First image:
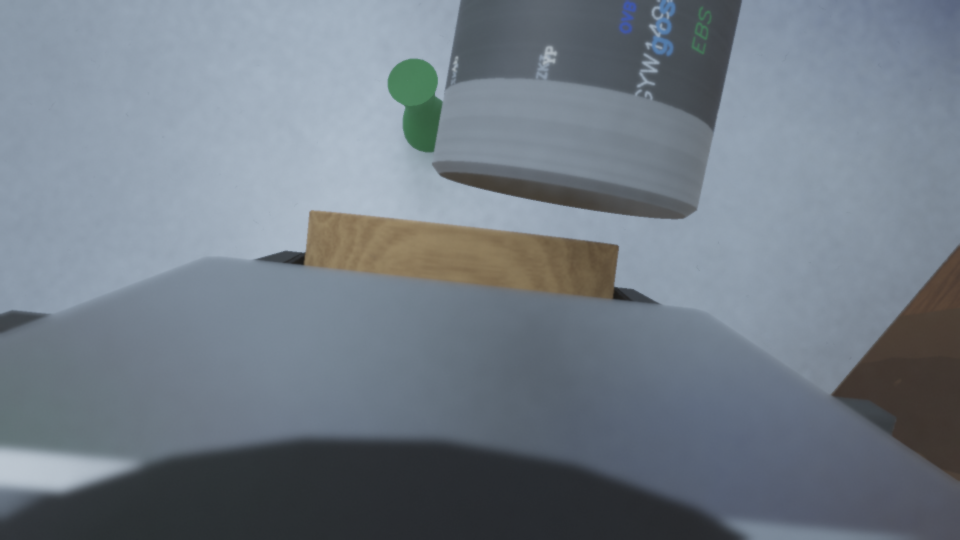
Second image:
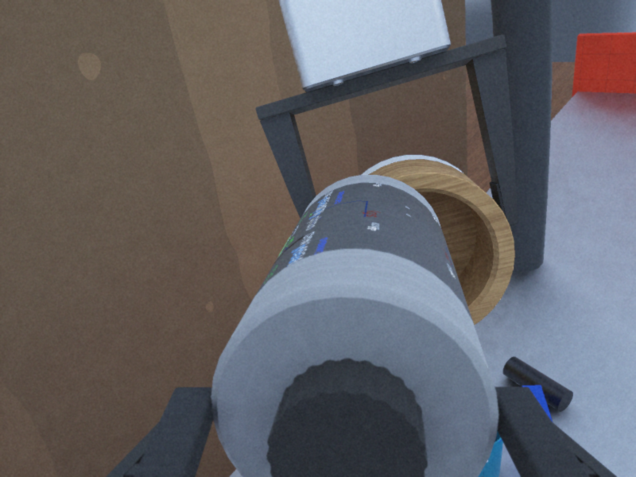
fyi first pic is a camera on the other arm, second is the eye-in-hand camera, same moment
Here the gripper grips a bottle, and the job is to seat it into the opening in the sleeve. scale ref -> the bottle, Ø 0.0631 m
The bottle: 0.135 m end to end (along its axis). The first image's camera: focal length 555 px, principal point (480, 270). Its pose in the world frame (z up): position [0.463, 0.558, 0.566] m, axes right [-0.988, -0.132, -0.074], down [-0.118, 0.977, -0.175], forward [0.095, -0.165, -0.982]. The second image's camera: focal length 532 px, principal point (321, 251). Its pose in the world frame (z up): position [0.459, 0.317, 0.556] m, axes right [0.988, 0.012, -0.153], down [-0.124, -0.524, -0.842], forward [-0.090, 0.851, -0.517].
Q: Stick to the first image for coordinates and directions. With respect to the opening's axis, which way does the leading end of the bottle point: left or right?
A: Left

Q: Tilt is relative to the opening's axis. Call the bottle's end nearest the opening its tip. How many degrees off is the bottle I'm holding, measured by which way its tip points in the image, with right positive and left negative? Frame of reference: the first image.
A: -4°

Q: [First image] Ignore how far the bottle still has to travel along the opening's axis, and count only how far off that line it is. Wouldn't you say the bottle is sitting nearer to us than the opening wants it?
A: Yes

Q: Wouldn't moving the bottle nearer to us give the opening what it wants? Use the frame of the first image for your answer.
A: No

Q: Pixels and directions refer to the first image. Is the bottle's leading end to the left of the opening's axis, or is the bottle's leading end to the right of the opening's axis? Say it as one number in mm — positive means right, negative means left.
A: 23

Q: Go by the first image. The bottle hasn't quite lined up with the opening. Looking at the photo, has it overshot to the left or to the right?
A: It has overshot to the right.

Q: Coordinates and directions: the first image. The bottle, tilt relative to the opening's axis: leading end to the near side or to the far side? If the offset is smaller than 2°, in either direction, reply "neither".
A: neither

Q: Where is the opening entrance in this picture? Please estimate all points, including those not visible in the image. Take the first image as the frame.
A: (465, 228)

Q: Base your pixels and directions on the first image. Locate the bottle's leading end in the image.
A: (558, 197)

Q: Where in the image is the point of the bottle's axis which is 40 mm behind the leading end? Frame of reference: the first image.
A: (591, 29)

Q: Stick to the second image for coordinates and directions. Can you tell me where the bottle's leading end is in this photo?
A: (368, 245)

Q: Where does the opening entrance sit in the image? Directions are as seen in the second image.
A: (423, 261)

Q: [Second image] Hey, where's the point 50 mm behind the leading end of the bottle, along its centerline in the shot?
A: (363, 290)

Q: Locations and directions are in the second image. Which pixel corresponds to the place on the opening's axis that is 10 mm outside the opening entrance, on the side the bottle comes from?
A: (426, 269)

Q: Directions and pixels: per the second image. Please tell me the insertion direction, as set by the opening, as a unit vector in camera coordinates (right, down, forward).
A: [0.05, -0.32, 0.95]

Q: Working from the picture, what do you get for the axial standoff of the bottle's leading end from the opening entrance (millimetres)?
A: 10 mm

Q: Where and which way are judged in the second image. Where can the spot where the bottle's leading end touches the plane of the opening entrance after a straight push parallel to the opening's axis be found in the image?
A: (367, 239)

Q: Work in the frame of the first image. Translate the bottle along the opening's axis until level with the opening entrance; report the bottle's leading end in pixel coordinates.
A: (553, 237)

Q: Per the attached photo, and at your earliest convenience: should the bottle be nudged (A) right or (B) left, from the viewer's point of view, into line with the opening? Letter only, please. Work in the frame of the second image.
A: A
